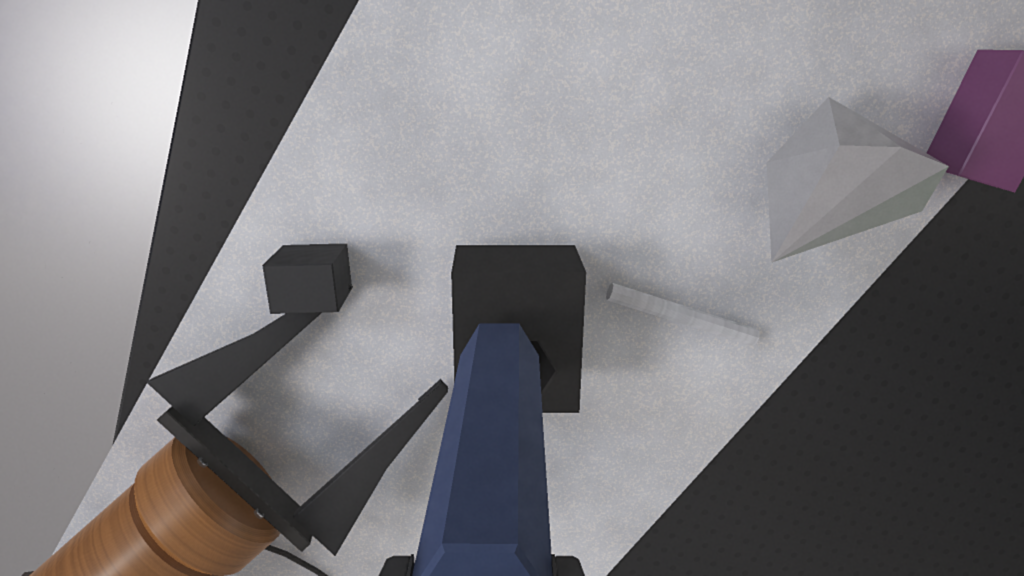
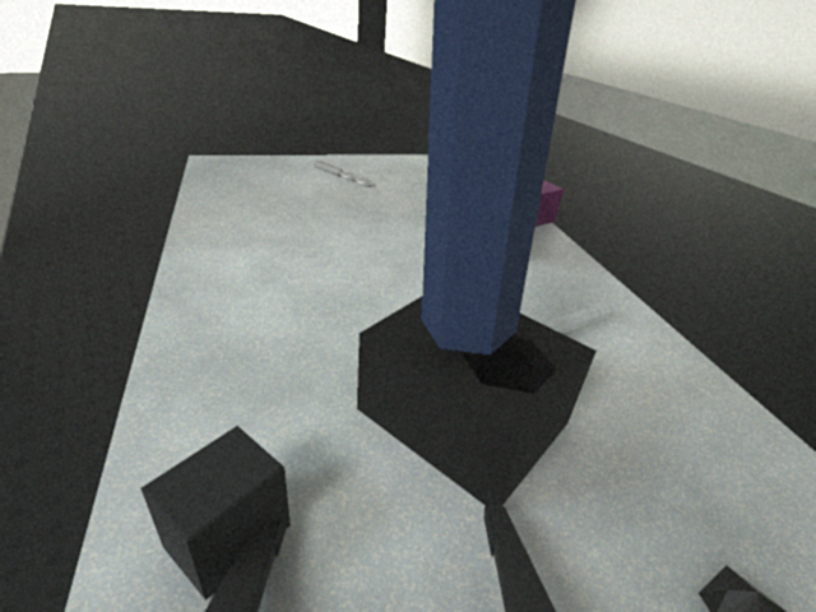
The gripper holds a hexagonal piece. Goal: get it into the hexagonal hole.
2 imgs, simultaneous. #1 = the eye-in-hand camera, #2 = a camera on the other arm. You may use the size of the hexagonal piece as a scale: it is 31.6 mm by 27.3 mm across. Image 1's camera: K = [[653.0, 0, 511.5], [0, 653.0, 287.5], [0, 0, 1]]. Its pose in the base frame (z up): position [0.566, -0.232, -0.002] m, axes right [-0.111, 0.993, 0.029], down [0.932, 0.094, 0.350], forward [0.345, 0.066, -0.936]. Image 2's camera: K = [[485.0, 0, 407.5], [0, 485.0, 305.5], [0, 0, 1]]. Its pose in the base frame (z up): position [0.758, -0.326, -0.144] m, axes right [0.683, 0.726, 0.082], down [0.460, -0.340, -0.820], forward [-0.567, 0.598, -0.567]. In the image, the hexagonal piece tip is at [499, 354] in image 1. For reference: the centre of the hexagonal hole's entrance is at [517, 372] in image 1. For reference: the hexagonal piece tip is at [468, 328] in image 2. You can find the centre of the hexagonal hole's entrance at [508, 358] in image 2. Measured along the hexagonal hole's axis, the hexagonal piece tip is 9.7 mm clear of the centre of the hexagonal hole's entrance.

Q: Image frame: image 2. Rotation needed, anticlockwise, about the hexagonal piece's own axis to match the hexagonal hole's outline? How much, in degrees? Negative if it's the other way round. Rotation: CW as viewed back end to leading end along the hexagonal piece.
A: 0
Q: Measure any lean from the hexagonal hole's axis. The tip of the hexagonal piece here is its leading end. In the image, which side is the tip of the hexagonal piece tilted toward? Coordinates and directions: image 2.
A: Right
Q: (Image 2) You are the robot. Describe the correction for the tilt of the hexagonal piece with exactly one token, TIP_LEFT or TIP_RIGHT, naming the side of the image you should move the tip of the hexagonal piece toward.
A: TIP_LEFT
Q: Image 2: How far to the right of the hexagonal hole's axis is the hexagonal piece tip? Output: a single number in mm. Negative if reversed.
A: -15.4
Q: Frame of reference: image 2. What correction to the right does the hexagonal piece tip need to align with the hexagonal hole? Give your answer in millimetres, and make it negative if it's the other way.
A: 15.4
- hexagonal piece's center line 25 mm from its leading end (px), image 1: [497, 381]
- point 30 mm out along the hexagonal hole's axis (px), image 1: [520, 409]
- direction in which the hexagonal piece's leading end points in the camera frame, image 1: [0.01, -0.30, 0.95]
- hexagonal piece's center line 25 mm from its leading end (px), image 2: [475, 262]
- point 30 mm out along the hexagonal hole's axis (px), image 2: [528, 284]
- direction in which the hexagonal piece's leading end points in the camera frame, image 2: [-0.02, 0.82, 0.57]
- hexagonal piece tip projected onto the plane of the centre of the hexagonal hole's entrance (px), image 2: [463, 350]
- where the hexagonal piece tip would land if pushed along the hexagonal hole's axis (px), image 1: [499, 343]
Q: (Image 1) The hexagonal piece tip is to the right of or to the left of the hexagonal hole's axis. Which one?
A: left
